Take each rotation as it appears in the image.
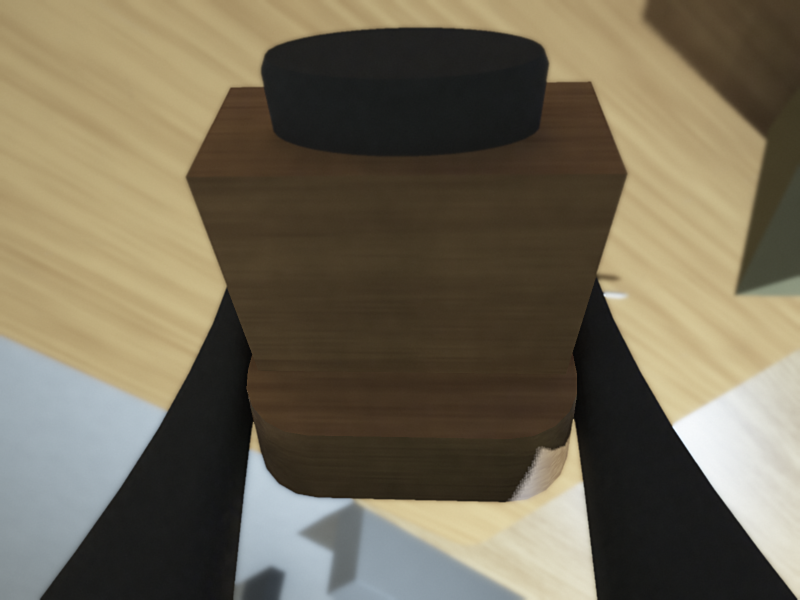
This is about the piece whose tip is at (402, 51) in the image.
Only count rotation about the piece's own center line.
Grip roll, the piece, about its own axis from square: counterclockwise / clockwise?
Clockwise

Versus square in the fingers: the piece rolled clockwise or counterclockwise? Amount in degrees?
Clockwise, 1.6°
